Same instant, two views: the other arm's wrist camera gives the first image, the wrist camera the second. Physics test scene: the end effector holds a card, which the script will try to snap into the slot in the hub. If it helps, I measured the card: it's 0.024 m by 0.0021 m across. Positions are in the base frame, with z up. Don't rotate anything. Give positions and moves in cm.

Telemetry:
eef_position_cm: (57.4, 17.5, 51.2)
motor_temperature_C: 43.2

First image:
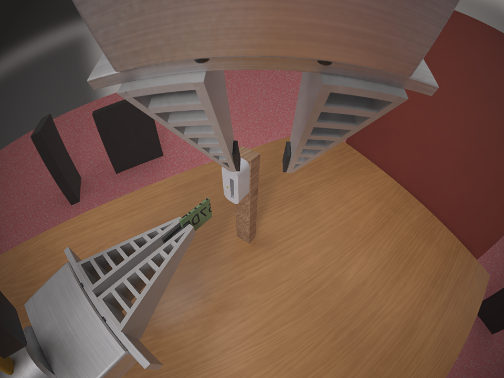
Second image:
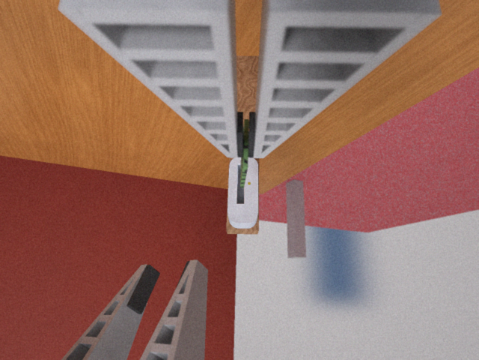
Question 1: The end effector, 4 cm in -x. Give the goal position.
(53.4, 17.5, 51.2)

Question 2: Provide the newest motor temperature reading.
43.2 C
